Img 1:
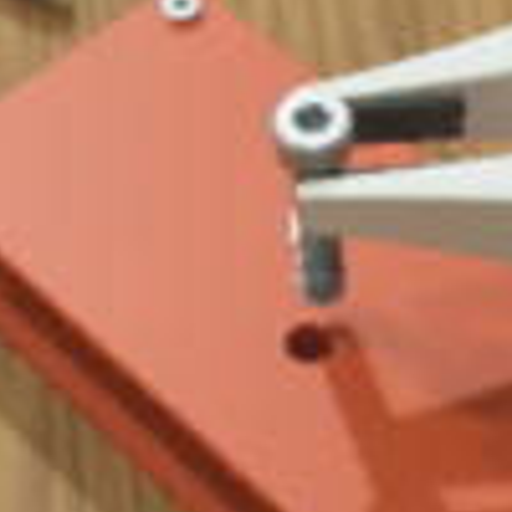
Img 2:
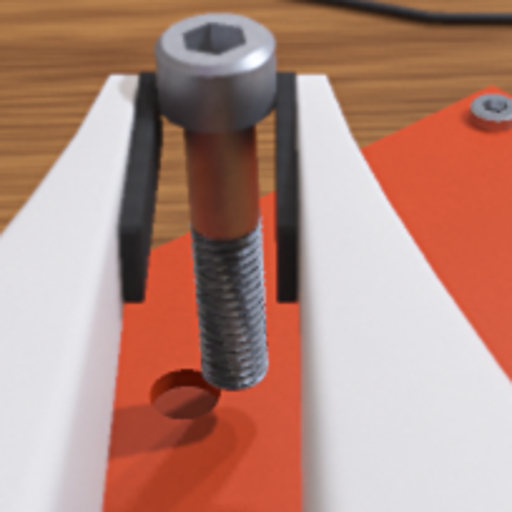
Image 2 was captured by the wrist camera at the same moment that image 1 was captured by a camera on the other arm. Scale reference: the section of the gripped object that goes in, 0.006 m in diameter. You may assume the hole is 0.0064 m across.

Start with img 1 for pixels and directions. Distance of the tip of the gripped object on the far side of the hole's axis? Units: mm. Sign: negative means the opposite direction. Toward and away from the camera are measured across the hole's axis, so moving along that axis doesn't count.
4.7

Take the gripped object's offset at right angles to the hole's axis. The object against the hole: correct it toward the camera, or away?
toward the camera

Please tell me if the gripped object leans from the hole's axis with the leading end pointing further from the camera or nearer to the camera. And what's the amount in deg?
2° further

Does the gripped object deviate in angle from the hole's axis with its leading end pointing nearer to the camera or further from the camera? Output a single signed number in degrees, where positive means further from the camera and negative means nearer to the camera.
2

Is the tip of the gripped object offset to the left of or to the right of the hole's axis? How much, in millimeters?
1.9 mm right

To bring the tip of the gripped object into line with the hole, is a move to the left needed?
yes
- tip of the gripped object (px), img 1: (322, 288)
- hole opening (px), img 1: (309, 342)
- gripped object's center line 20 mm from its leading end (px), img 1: (316, 189)
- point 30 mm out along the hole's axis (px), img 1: (303, 186)
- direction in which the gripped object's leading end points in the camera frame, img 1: [0.08, 0.70, 0.71]
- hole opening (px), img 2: (185, 393)
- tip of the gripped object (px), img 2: (234, 369)
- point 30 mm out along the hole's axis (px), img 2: (174, 114)
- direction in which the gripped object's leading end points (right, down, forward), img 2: [0.04, 0.88, 0.48]
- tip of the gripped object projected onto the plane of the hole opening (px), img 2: (235, 410)
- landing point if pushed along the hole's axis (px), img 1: (322, 312)
